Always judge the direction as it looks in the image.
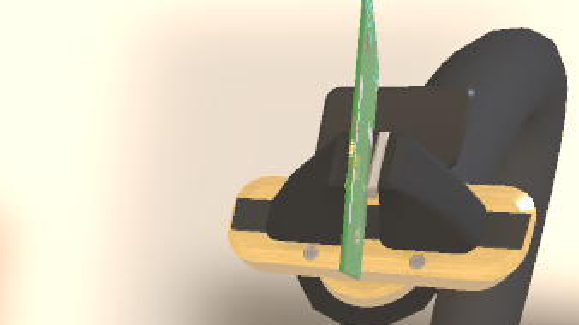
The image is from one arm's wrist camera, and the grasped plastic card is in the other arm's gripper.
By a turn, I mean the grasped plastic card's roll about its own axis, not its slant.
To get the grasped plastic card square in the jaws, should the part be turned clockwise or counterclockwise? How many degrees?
7° clockwise
